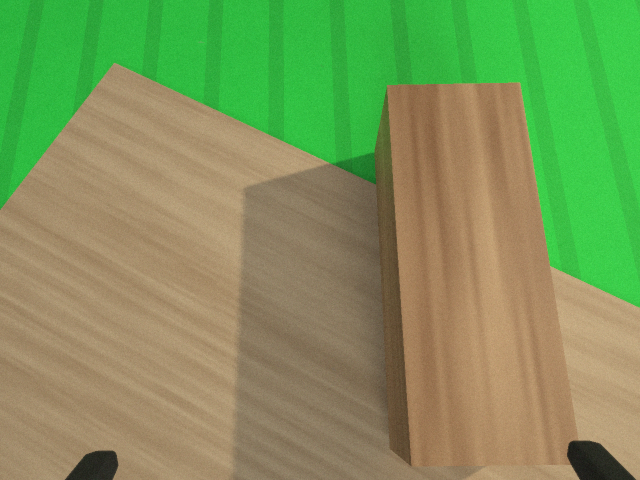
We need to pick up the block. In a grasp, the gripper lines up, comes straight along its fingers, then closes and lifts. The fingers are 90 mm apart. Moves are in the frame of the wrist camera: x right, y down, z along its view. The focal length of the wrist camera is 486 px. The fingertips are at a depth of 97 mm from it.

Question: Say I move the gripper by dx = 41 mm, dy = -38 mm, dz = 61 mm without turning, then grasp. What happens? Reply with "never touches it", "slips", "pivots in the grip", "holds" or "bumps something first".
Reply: holds

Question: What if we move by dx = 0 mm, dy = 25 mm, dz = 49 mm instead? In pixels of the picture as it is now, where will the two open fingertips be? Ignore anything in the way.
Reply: (184, 470) and (484, 463)
